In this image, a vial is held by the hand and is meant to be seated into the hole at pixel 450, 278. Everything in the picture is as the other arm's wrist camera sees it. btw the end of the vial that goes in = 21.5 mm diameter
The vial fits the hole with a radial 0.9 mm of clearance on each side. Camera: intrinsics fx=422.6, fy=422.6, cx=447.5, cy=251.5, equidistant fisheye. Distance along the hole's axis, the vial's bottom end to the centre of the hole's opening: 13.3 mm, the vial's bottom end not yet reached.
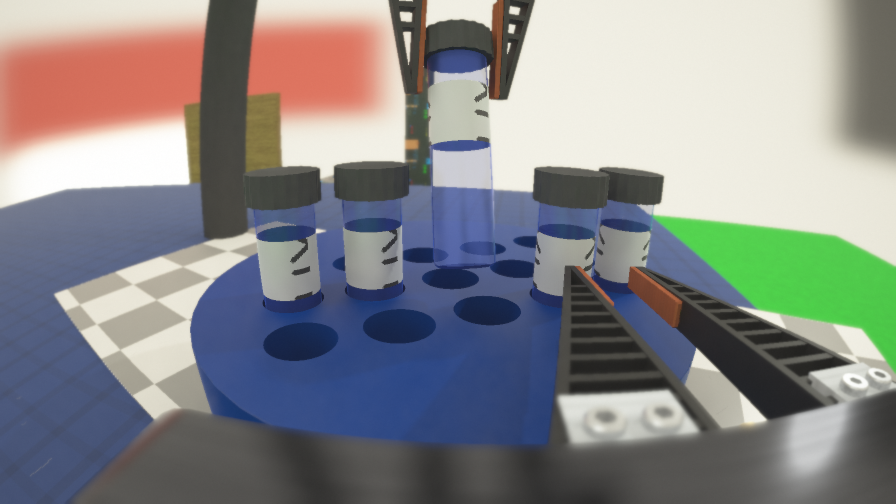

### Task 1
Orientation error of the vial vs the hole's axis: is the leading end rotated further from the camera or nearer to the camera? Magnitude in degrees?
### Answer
Nearer, 14°
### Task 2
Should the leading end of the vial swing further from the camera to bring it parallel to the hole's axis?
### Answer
Yes
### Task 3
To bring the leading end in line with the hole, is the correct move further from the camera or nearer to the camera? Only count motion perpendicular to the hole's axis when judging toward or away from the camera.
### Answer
Further
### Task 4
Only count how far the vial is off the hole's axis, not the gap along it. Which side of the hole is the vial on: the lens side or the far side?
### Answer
the lens side
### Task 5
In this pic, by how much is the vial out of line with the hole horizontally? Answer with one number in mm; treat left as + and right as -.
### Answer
-5.3 mm
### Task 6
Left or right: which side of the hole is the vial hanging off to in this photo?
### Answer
right
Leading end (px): (464, 265)
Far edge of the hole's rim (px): (451, 268)
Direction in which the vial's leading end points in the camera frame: [0.04, 1.00, 0.06]
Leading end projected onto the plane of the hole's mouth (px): (463, 300)
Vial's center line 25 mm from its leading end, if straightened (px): (467, 195)
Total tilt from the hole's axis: 15°
